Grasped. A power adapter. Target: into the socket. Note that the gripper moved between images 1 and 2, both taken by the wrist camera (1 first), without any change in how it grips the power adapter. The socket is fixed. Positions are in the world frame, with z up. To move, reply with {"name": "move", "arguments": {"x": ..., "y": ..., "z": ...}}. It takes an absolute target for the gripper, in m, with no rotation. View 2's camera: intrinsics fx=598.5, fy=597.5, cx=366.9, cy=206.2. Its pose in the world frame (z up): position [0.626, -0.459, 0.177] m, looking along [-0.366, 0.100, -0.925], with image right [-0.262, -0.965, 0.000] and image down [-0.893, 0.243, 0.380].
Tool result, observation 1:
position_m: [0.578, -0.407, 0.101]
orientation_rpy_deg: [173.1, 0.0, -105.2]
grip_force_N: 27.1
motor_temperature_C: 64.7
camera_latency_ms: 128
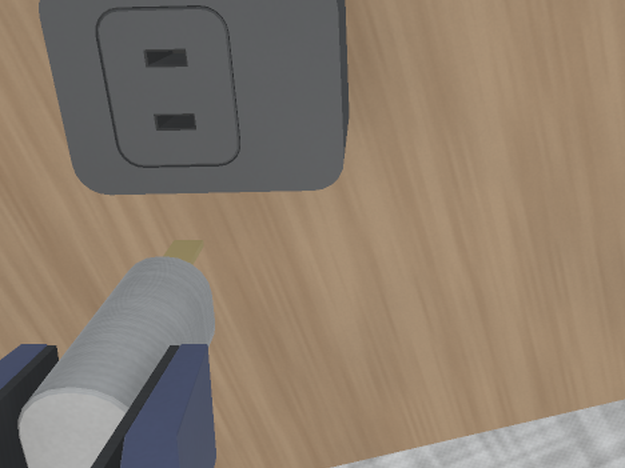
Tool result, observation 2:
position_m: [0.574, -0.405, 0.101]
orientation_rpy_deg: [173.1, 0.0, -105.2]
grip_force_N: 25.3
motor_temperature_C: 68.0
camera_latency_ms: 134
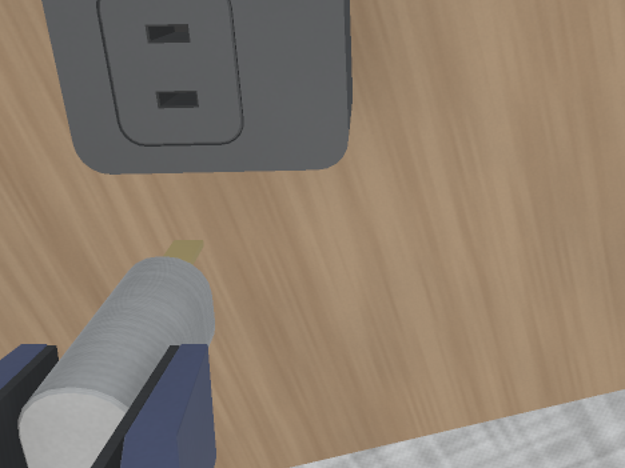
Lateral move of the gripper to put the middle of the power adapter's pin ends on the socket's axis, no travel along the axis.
{"name": "move", "arguments": {"x": 0.616, "y": -0.417, "z": 0.101}}
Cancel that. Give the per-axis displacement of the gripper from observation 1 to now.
[-0.004, 0.002, 0.000]
